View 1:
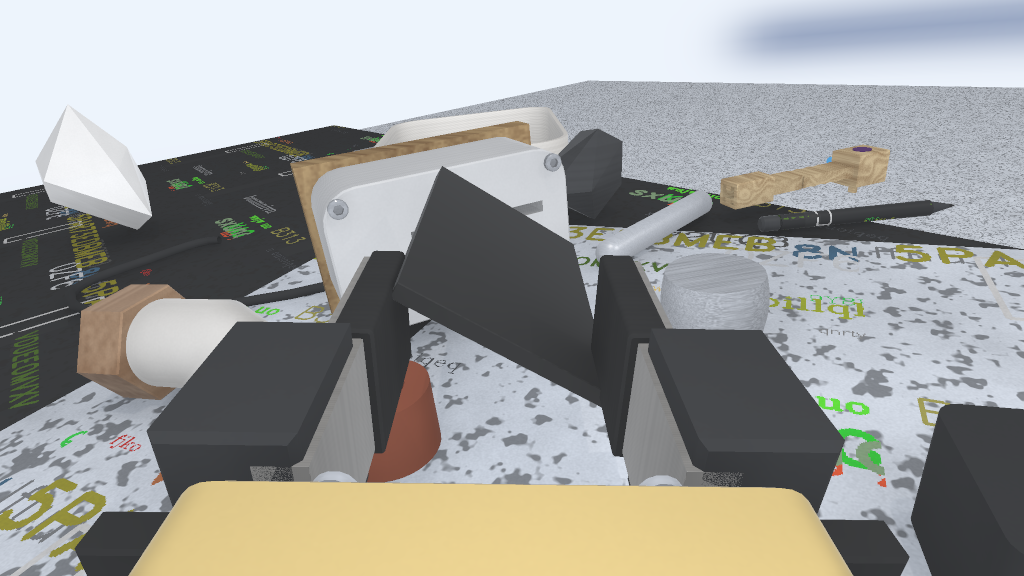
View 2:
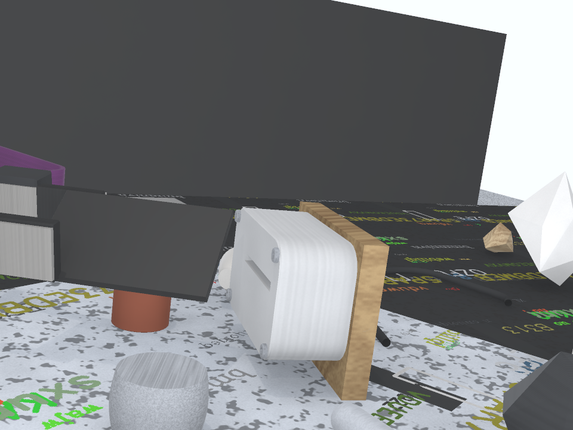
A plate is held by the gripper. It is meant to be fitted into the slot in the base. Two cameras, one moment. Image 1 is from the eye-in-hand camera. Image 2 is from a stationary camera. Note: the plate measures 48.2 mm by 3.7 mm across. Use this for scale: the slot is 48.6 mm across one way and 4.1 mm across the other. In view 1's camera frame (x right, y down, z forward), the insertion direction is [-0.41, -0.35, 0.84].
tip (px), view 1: (506, 210)
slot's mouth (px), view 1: (480, 221)
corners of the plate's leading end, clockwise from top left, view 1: (442, 165), (573, 243), (566, 252), (436, 175)
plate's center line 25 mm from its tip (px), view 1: (506, 241)
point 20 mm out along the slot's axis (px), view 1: (503, 237)
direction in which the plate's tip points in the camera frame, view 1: [-0.01, -0.46, 0.89]
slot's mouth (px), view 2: (256, 270)
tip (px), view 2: (220, 254)
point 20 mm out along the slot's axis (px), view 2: (212, 268)
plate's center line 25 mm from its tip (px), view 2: (164, 246)
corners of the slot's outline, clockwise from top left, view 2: (245, 251), (270, 282), (269, 291), (244, 260)
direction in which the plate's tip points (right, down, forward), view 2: [0.98, 0.12, -0.13]
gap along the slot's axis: 17.5 mm
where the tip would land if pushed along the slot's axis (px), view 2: (260, 256)
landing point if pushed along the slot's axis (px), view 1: (485, 198)

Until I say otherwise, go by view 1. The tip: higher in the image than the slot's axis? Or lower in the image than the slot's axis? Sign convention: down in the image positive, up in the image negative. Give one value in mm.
-7.6

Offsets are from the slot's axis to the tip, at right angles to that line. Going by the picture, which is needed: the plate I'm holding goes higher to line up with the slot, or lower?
lower

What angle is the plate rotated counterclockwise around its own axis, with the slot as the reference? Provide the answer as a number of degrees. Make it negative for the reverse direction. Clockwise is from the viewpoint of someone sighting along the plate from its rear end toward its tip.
-38

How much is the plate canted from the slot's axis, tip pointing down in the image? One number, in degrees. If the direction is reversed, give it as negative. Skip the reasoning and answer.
-4

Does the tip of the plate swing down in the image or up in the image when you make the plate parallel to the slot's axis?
down

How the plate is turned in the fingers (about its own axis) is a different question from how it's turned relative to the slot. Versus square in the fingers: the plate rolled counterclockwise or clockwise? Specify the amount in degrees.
31 degrees clockwise

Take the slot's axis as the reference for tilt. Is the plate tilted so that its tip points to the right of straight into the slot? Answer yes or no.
yes

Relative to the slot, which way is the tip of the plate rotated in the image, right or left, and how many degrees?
Right, 24 degrees
